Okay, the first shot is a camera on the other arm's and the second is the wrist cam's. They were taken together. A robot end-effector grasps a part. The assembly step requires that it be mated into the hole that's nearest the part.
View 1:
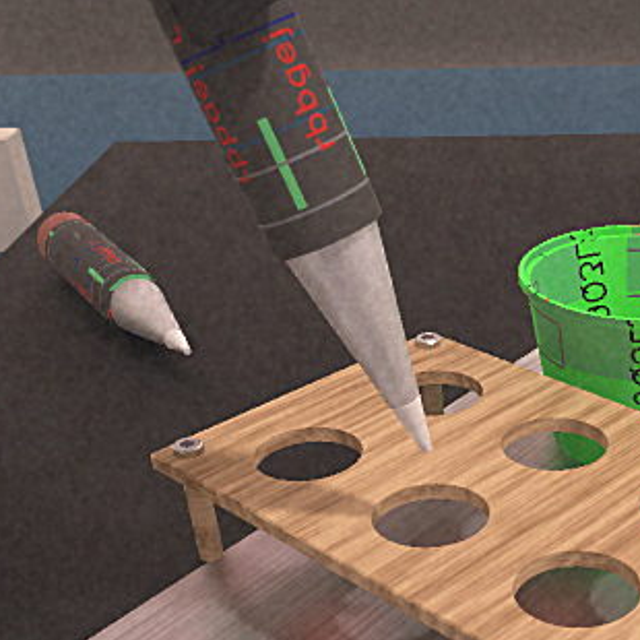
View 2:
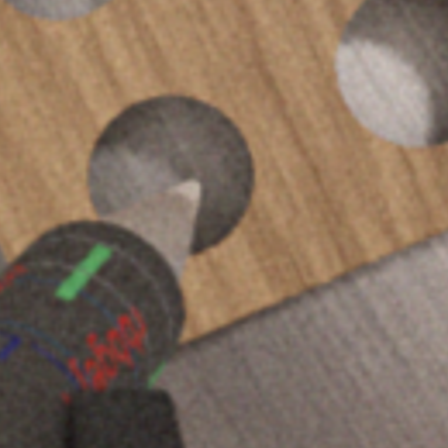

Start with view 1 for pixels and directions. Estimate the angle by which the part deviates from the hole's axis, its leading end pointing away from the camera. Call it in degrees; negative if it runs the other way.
-8
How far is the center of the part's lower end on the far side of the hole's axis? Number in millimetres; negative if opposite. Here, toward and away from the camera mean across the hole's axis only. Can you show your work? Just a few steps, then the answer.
Leading end at (427, 450), hole at (430, 514)
Gap along the axis ≈ 15.2 mm
Pushed straight in, it lands at (433, 524)
Its miss has a component of 10.0 px towards the camera
Scale that way ≈ 2.97 px/mm
Offset = 10.0 / 2.97 = 3.4 mm
Answer: -3.4
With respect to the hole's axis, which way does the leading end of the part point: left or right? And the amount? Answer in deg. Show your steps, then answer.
Leading end at (427, 450)
50 mm back along its center line: (295, 164)
If it were straight, that would be at (403, 149)
The difference has a component of 111.2 px left
At about 6.78 px/mm, that's 111.2 / 6.78 = 16.4 mm
Its rear end leans asin(16.4 / 50) = 19° that way, so its leading end points right
Answer: 19° right
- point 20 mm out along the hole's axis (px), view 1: (422, 416)
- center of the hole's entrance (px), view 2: (169, 177)
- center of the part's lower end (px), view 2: (193, 187)
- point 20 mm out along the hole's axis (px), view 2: (164, 183)
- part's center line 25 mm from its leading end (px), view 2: (134, 258)
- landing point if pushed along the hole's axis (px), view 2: (195, 183)
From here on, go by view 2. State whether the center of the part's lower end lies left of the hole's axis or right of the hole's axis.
right
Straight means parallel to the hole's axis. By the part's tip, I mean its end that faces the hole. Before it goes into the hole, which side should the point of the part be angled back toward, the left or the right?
It should be angled back toward the left.
